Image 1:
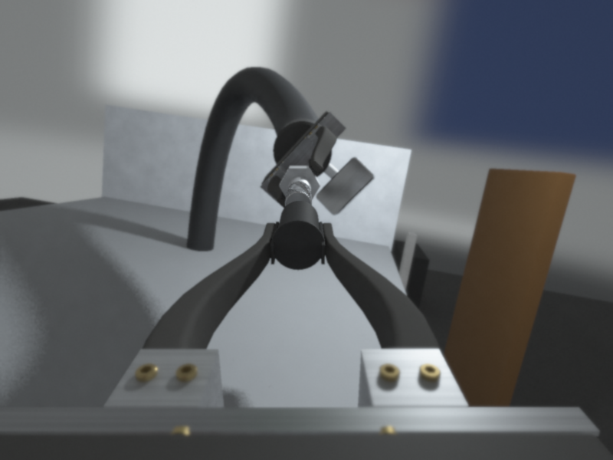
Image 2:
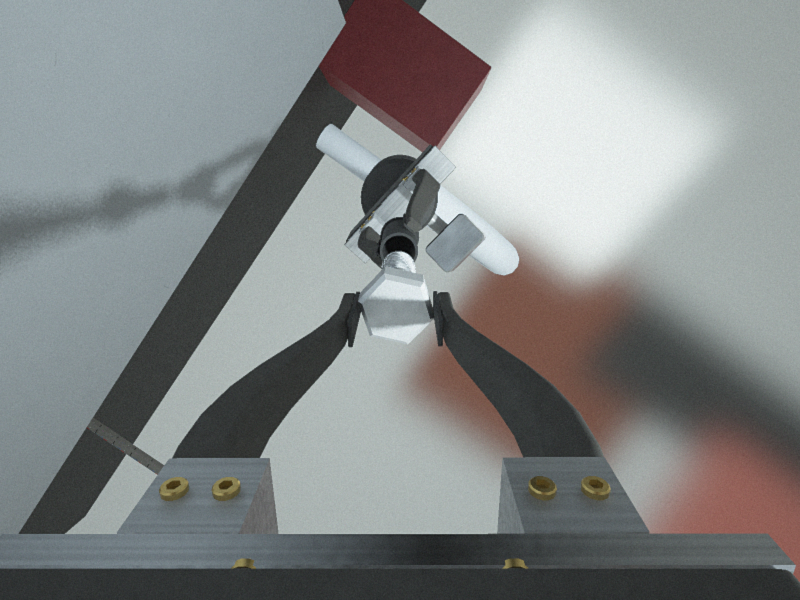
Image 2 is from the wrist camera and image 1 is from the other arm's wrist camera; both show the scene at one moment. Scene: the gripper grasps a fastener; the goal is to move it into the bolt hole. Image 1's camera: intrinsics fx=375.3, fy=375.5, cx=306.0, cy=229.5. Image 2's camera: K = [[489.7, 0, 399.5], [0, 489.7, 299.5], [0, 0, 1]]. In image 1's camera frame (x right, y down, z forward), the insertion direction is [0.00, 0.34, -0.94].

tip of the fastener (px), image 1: (298, 204)
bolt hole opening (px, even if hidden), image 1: (299, 219)
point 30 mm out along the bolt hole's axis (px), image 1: (300, 203)
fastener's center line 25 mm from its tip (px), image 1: (299, 194)
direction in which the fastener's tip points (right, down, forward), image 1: [0.00, 0.34, -0.94]
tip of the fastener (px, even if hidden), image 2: (398, 266)
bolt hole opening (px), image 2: (399, 251)
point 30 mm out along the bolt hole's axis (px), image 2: (398, 267)
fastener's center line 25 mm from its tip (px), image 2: (397, 283)
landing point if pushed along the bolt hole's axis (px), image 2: (399, 254)
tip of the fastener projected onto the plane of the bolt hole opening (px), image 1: (297, 217)
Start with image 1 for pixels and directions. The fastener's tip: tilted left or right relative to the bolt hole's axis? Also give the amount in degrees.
0°
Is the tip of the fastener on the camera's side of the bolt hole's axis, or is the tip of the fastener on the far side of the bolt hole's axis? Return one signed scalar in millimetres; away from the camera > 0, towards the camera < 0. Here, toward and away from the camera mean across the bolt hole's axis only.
-0.9
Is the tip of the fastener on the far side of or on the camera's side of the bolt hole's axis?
camera's side
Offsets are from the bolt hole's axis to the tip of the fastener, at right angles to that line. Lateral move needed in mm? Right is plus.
1.1 mm
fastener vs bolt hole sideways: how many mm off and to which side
1.1 mm, left
